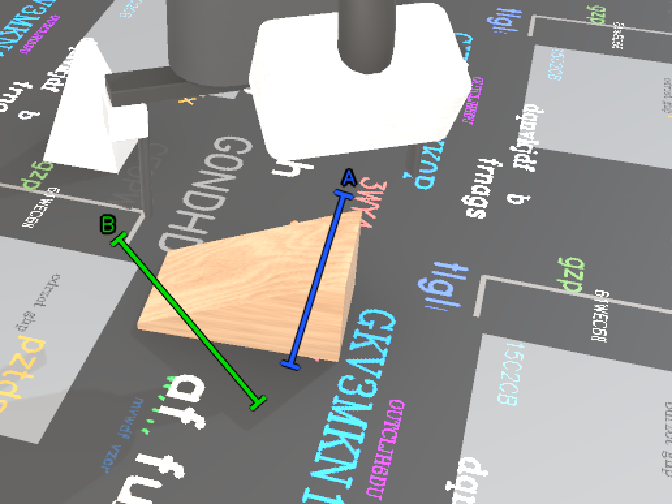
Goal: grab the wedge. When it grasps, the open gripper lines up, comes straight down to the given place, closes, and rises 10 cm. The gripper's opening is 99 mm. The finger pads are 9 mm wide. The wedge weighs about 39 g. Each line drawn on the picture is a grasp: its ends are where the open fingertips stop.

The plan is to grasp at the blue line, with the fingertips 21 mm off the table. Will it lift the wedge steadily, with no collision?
Yes
